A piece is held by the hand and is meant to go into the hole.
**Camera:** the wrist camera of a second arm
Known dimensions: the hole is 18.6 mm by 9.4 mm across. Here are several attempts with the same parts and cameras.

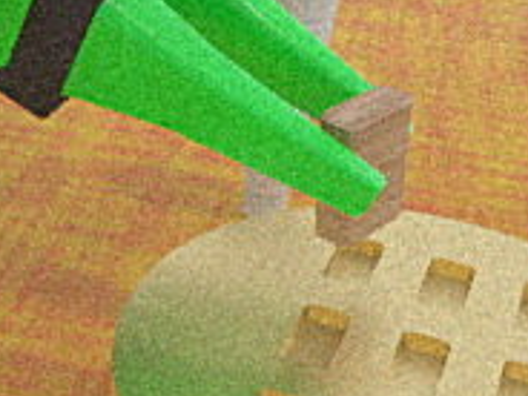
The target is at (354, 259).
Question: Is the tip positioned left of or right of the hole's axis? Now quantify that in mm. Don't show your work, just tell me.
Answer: left, 0.7 mm
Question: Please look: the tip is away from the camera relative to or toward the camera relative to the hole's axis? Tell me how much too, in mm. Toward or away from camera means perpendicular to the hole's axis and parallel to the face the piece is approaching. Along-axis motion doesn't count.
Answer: toward, 6.3 mm
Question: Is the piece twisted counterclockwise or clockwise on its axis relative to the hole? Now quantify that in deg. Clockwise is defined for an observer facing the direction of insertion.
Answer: clockwise, 26°
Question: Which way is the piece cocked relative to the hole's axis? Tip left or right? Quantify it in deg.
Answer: right, 6°

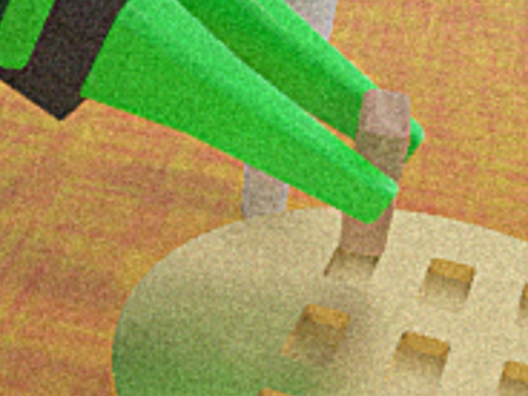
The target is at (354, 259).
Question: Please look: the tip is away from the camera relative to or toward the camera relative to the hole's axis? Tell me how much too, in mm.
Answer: toward, 5.3 mm
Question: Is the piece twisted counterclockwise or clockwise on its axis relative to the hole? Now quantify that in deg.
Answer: counterclockwise, 13°
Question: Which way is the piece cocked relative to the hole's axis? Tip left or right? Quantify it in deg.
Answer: 0°

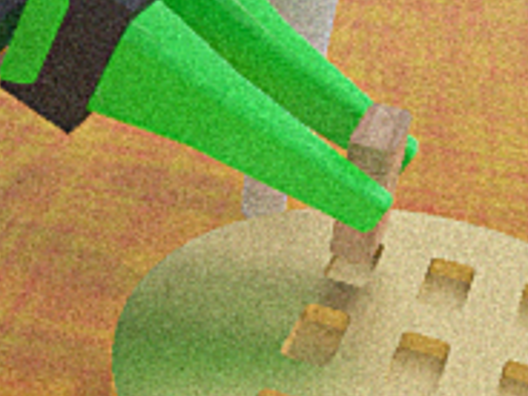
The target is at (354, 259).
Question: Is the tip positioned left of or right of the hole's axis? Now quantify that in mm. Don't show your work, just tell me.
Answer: 0.0 mm
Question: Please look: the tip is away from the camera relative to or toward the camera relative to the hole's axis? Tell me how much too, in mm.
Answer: 0.0 mm
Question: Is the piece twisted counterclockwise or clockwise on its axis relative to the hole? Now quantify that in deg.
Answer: 0°
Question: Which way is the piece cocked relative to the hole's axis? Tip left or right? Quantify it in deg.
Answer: 0°

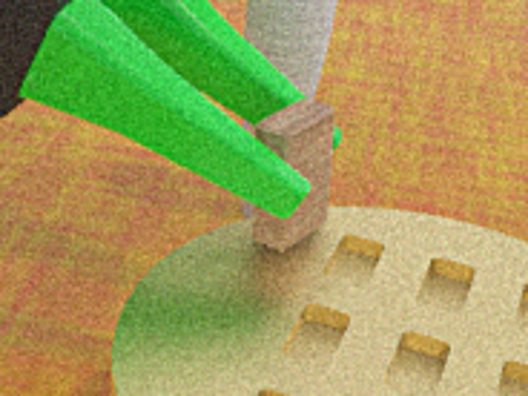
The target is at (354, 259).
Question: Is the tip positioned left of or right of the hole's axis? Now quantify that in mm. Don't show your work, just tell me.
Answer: left, 14.3 mm
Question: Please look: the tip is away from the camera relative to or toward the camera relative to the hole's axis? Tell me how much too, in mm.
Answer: away, 5.6 mm
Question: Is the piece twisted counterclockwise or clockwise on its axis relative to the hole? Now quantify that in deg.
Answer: clockwise, 17°
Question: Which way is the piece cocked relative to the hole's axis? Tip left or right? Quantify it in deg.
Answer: right, 6°

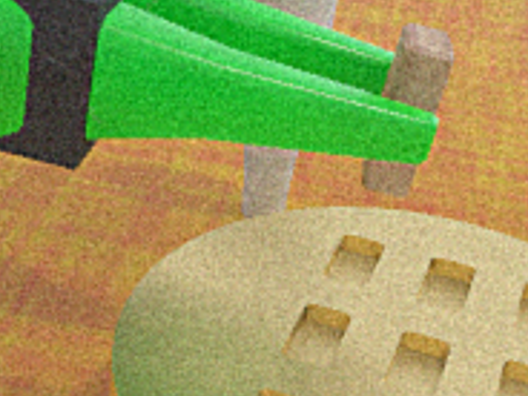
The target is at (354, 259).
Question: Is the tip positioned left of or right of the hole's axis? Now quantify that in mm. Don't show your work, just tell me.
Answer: right, 2.3 mm
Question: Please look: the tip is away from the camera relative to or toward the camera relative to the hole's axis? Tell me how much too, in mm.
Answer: toward, 11.0 mm
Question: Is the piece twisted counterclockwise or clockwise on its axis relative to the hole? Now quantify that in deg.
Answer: counterclockwise, 11°
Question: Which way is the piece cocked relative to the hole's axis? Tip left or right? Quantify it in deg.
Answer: left, 6°

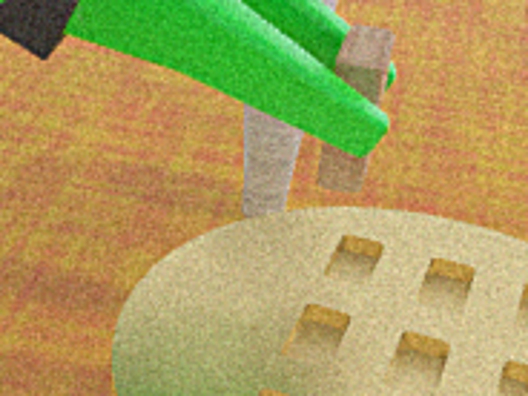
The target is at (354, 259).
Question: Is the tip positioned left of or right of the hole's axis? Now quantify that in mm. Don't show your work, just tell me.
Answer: left, 5.6 mm
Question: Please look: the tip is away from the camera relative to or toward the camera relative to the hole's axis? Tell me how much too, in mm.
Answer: toward, 1.5 mm
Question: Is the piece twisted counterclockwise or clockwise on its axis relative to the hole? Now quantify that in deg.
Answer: counterclockwise, 6°
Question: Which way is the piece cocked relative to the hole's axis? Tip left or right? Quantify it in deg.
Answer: 0°

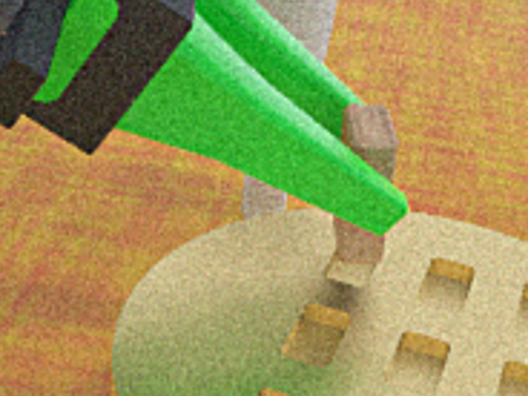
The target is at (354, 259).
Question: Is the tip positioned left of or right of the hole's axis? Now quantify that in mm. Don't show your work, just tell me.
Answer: left, 0.3 mm
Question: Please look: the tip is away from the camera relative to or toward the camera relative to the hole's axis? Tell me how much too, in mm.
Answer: toward, 2.6 mm
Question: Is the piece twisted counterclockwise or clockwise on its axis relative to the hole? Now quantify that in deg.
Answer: counterclockwise, 20°
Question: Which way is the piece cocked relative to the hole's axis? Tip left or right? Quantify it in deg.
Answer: right, 4°
